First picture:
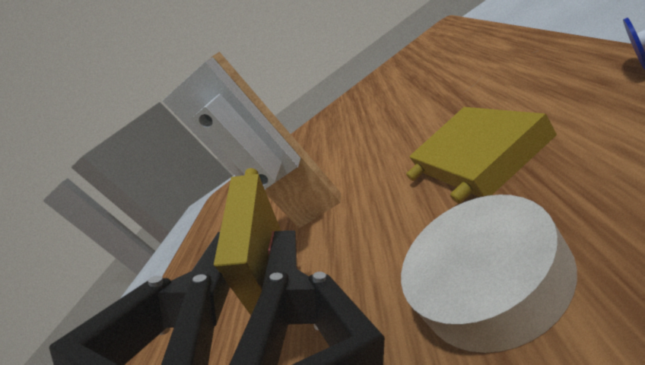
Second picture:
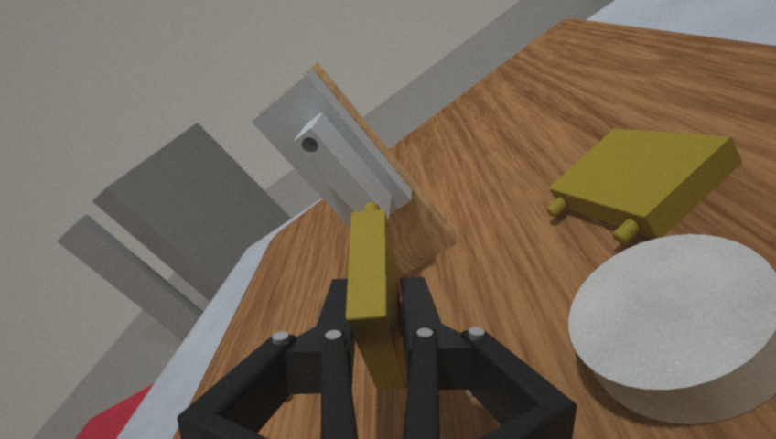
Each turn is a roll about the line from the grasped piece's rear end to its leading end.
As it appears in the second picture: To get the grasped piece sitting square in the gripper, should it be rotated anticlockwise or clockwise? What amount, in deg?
9 degrees clockwise
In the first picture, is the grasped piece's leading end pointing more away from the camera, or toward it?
away
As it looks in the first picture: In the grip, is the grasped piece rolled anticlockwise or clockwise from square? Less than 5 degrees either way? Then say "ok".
anticlockwise
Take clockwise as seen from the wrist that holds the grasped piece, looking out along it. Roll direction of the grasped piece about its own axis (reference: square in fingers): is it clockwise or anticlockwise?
anticlockwise
